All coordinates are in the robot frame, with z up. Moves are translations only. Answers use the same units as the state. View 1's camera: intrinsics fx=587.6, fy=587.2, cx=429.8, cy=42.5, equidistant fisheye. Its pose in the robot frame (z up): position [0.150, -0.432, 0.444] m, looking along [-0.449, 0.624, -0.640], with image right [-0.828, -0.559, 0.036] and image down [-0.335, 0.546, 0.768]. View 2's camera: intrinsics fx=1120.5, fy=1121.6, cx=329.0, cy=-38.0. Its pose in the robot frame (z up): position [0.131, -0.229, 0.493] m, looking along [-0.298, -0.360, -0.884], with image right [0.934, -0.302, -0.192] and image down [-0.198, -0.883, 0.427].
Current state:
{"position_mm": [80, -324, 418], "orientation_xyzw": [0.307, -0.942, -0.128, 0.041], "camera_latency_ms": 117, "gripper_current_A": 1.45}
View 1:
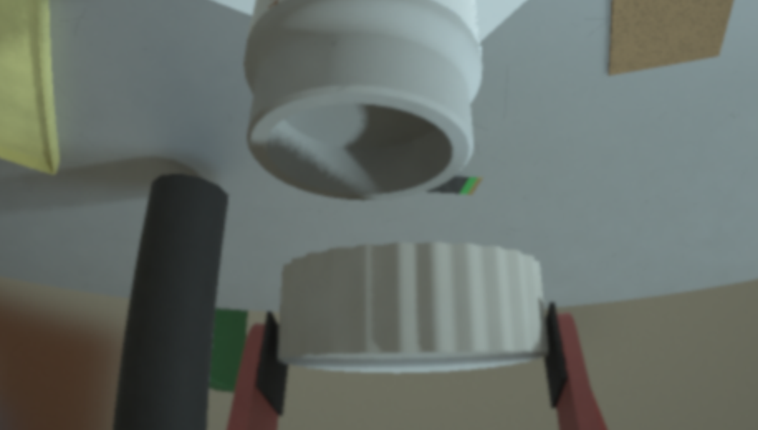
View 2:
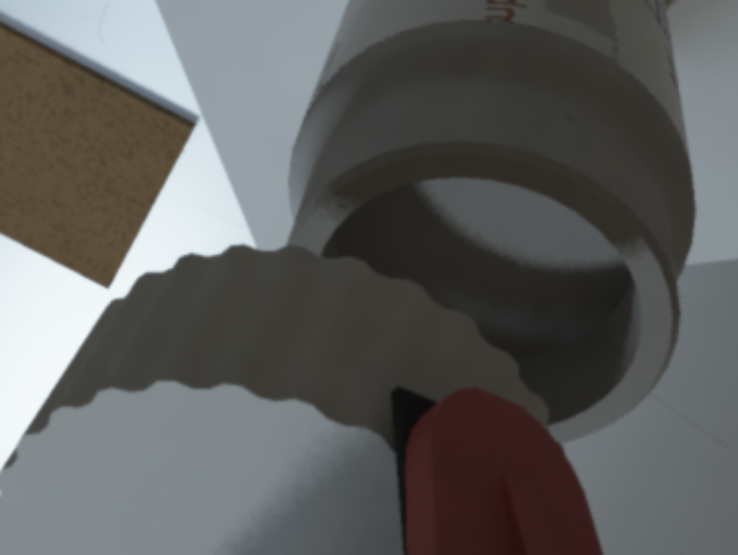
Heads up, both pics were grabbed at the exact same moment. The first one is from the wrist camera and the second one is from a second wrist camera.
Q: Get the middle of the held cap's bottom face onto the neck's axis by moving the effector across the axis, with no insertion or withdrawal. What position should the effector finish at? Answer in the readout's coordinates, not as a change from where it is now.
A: [96, -328, 418]
